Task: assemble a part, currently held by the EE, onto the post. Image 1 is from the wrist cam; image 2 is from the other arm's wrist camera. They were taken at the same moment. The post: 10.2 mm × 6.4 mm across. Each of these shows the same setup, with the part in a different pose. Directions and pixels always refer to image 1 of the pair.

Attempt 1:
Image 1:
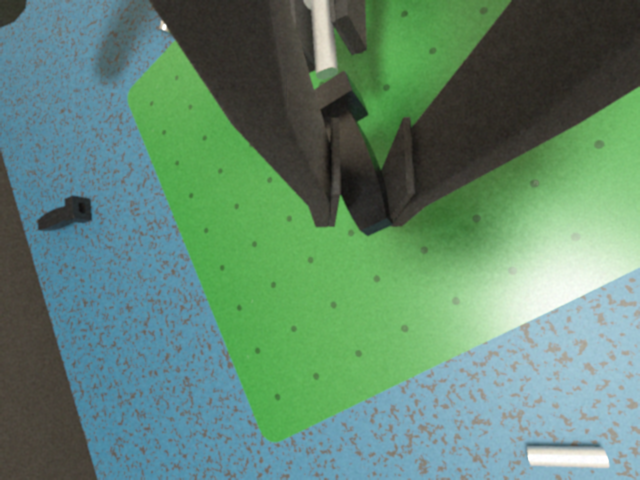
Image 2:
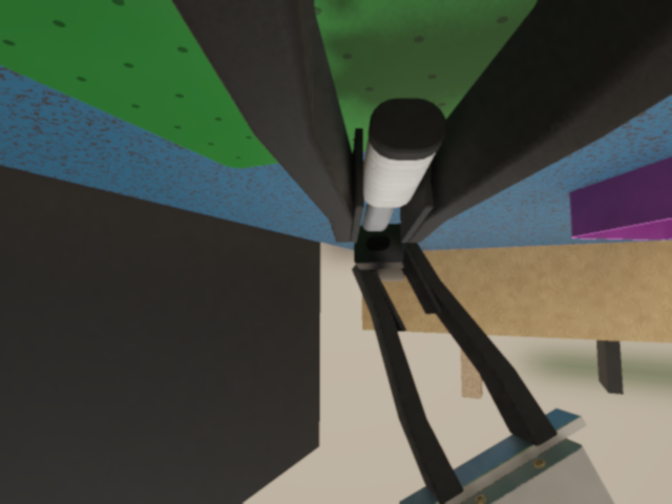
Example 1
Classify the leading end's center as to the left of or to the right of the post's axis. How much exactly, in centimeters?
0.09 cm right
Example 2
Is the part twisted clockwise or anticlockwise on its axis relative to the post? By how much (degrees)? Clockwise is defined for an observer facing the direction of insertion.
1° anticlockwise
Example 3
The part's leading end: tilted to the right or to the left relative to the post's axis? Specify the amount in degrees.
11° left
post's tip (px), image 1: (326, 73)
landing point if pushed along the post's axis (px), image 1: (328, 65)

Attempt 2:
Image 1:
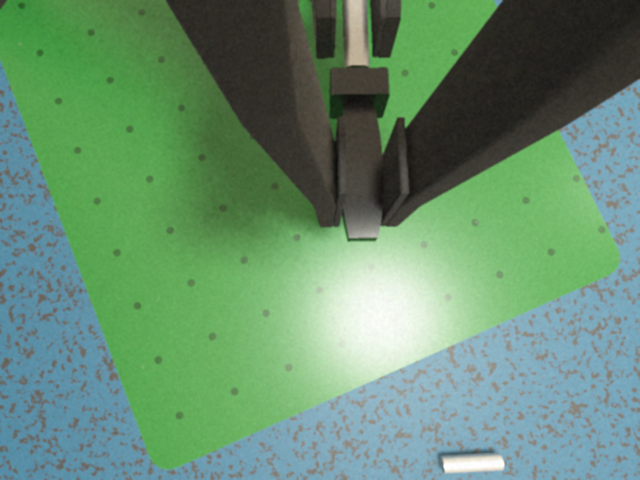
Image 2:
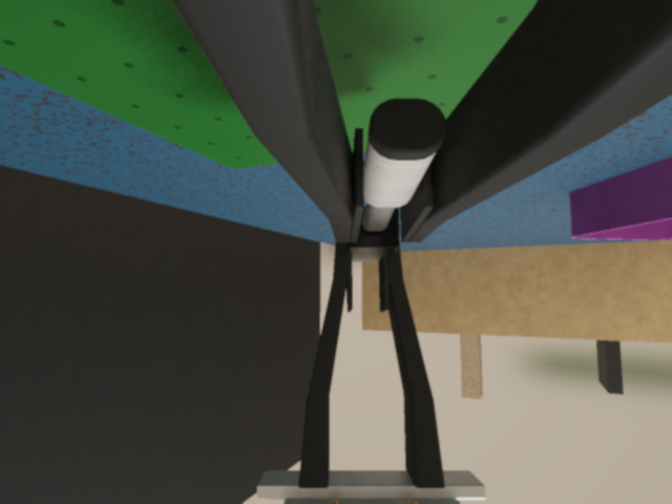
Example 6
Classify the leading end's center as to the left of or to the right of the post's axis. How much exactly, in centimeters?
0.00 cm
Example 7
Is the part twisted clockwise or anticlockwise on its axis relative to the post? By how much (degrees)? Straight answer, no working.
0°
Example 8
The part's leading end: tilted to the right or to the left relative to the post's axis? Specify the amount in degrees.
0°
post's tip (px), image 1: (356, 70)
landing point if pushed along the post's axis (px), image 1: (356, 70)
